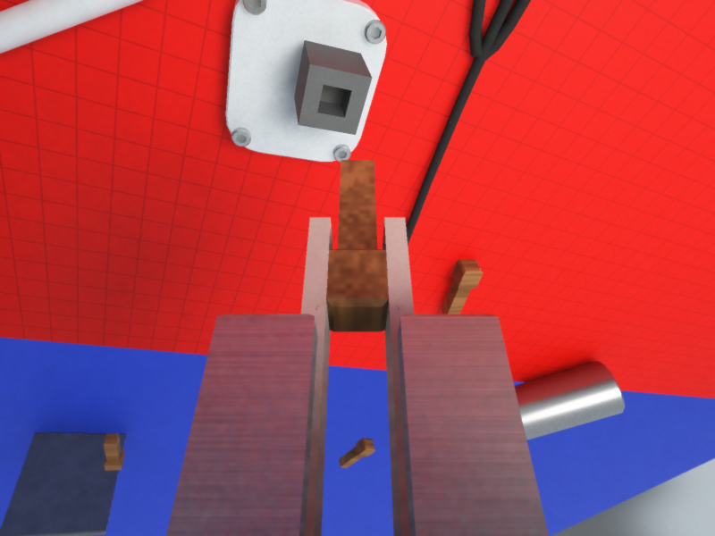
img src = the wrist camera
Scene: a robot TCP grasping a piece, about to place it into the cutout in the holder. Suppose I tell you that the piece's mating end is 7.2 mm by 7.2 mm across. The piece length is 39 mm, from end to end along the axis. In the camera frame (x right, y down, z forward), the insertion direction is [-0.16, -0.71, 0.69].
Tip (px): (357, 171)
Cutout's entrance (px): (334, 101)
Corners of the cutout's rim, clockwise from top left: (323, 85), (351, 90), (344, 117), (317, 112)
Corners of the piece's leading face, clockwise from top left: (340, 158), (374, 158), (373, 184), (341, 184)
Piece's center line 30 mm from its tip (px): (357, 279)
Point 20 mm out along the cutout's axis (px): (344, 137)
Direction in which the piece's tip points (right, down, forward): [0.00, -0.79, 0.62]
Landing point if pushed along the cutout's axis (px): (335, 99)

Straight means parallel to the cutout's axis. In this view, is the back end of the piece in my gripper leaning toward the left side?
Yes

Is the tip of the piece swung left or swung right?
It's swung right.

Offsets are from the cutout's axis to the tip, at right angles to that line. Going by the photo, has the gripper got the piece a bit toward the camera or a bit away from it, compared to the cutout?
A bit toward the camera, 0.6 mm.

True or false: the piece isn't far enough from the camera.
True

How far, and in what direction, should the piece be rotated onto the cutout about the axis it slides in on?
16 degrees clockwise

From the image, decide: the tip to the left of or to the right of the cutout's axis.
Right

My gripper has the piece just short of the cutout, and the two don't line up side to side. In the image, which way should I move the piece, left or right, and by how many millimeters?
Left, 0.6 mm

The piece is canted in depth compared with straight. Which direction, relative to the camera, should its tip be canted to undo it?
Away from the camera
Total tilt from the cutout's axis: 11 degrees
